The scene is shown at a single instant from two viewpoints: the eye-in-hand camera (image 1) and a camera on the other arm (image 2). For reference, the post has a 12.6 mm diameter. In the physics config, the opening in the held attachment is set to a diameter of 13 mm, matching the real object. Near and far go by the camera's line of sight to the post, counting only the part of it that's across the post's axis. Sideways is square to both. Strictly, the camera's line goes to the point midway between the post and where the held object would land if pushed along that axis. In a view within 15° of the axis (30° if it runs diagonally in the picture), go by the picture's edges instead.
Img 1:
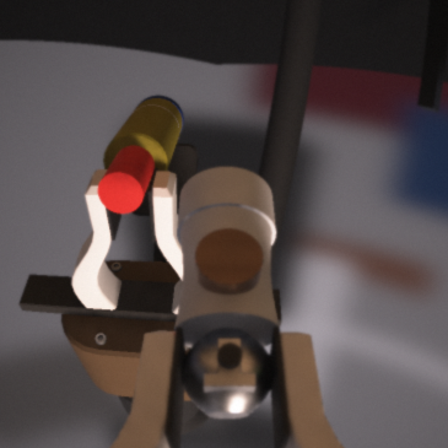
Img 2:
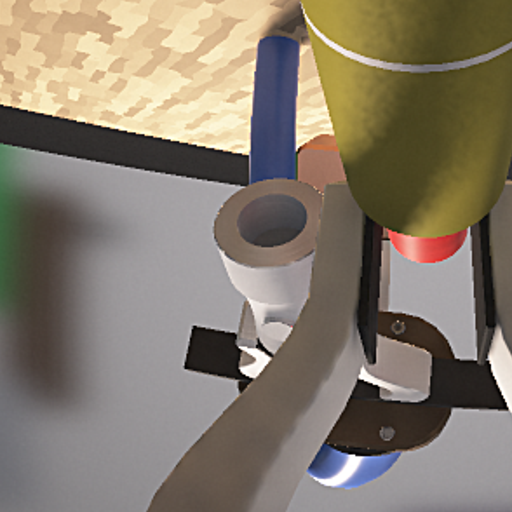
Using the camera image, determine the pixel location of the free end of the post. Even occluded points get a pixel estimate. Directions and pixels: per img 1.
(120, 193)
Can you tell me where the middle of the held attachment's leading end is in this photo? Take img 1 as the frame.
(226, 199)
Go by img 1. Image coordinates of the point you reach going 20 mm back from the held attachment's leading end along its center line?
(226, 270)
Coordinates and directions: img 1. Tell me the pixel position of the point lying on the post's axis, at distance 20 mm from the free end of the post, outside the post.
(99, 237)
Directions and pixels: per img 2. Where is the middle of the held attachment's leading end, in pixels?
(271, 219)
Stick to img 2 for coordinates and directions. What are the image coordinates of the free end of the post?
(427, 225)
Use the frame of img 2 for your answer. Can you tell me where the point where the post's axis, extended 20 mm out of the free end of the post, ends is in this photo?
(428, 268)
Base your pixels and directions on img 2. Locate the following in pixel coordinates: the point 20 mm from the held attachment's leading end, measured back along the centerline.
(288, 284)
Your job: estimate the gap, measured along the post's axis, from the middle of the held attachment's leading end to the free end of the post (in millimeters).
7.7
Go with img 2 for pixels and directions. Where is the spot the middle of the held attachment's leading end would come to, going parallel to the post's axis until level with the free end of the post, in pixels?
(260, 199)
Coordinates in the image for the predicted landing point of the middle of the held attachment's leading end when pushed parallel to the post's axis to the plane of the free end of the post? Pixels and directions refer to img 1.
(226, 184)
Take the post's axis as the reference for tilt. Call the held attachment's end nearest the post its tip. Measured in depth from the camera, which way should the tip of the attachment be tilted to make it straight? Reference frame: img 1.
Away from the camera
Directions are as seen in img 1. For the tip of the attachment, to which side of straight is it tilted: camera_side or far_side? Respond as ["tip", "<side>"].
["tip", "camera_side"]
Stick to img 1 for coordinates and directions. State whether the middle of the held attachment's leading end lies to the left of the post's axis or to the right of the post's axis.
right
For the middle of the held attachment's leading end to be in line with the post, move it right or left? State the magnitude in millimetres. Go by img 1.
26.3 mm left
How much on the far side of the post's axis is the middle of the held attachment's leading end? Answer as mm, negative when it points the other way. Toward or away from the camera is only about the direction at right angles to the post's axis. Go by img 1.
-10.5
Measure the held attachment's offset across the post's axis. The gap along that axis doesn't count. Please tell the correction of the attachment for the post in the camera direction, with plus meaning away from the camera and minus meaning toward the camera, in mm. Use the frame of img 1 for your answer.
+10.5 mm
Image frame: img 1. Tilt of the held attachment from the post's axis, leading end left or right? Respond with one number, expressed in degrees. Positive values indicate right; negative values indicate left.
-6
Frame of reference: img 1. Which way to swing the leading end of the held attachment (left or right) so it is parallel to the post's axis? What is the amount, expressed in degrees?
6 deg right
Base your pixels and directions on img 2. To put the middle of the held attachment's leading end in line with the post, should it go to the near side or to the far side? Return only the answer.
near side
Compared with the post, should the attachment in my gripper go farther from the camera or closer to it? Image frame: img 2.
It should go closer to the camera.
